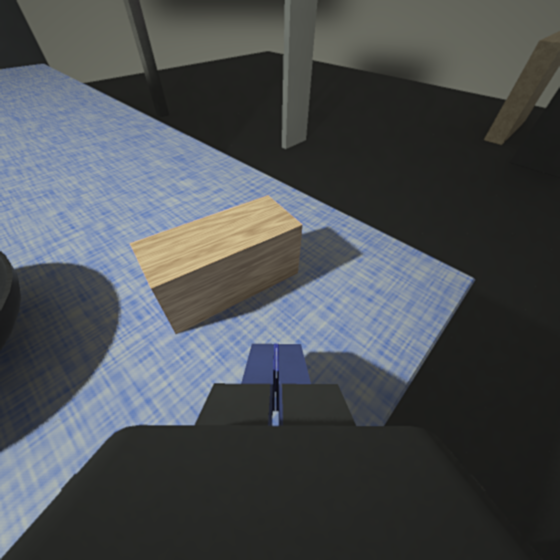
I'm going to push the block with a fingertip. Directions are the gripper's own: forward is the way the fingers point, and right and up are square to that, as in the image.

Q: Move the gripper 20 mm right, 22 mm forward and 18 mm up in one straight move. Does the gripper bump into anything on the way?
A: No

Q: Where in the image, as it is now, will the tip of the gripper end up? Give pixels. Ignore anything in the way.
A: [306, 322]

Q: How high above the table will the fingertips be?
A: 24 mm
